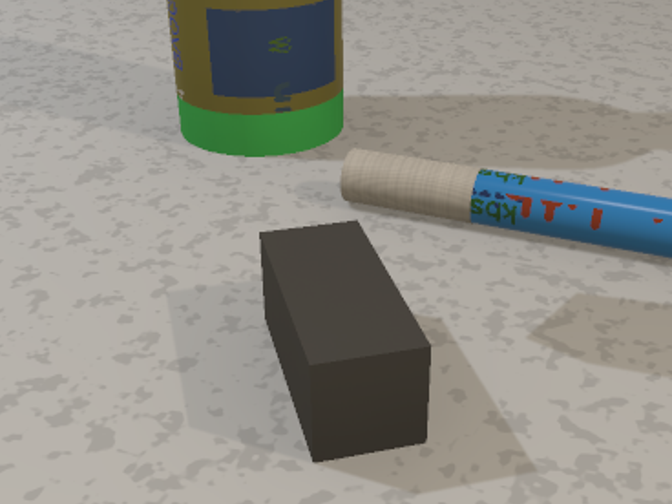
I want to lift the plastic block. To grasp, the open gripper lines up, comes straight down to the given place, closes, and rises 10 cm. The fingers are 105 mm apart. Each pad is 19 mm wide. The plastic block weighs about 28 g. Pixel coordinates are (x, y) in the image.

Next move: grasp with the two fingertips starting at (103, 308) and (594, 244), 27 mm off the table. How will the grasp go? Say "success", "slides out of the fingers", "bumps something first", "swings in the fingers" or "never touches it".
never touches it
